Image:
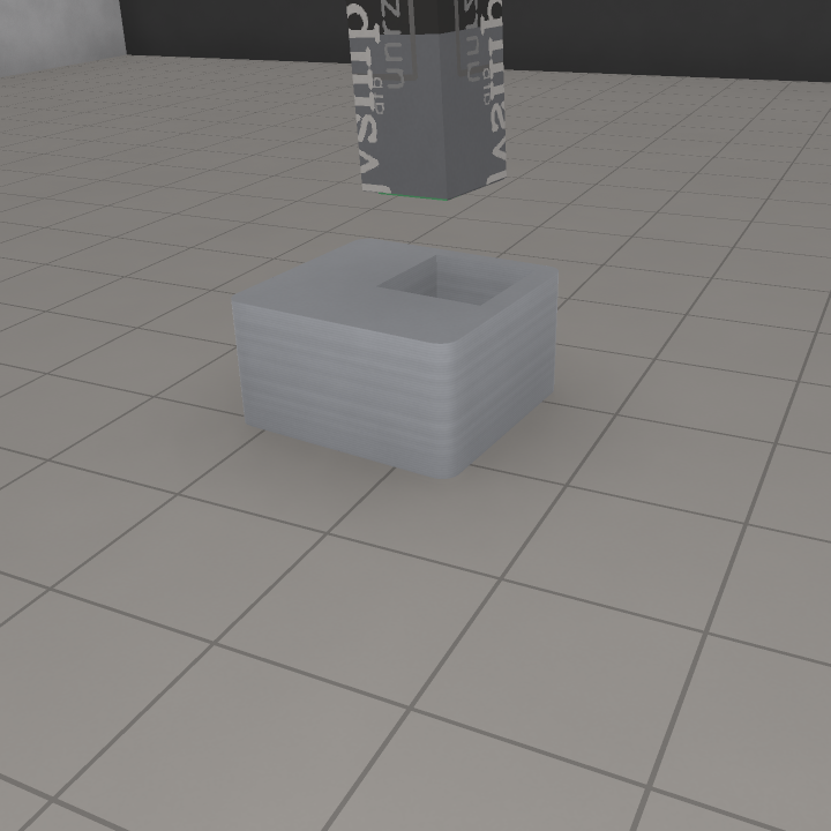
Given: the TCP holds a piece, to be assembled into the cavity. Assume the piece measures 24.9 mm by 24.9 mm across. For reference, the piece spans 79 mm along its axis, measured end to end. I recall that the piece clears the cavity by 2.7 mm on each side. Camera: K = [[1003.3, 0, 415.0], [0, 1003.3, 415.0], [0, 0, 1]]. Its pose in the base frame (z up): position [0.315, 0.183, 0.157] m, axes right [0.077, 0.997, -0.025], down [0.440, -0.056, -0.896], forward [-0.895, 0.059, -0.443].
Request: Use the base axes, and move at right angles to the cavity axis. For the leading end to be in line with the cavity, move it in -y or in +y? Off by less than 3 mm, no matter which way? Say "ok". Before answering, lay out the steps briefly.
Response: Move right ≈ 5.2 mm, along [0.10, 0.99, 0.00]
Move away from the camera ≈ 6.7 mm, along [-0.99, 0.10, 0.00]
y: 5.2 × 0.99 + 6.7 × 0.1 = 5.8 mm
Final answer: +y
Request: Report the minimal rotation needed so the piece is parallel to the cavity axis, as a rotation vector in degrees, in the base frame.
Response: [-2, 2, 0]
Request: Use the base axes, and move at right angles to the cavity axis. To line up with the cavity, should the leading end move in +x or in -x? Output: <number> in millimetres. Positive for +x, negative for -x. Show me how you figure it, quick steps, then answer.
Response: Move right ≈ 5.2 mm, along [0.10, 0.99, 0.00]
Move away from the camera ≈ 6.7 mm, along [-0.99, 0.10, 0.00]
x: 5.2 × 0.1 + 6.7 × -0.99 = -6.1 mm
Final answer: -6.1
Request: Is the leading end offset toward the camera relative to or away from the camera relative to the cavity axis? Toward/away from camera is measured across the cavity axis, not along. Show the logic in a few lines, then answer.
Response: Leading end at (435, 185), cavity at (456, 278)
Gap along the axis ≈ 25.7 mm
Pushed straight in, it lands at (436, 287)
Its miss has a component of 8.5 px toward the camera
Scale that way ≈ 1.27 px/mm
Offset = 8.5 / 1.27 = 6.7 mm
Final answer: toward
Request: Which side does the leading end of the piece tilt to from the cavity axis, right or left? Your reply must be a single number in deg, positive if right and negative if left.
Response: 2
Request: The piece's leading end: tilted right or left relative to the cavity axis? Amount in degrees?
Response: right, 2°
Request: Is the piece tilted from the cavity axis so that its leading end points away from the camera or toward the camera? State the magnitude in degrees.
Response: toward, 1°
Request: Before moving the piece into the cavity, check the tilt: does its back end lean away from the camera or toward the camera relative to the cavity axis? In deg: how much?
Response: away, 1°
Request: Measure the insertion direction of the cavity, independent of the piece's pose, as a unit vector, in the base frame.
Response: [0.00, 0.00, -1.00]
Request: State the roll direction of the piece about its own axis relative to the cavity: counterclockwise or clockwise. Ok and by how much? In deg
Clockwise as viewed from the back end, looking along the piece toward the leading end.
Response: clockwise, 5°
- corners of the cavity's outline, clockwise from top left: (375, 286), (436, 254), (535, 270), (480, 305)
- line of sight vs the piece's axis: 78°
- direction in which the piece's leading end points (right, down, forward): [0.07, 0.91, 0.42]
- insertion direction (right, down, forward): [0.02, 0.90, 0.44]
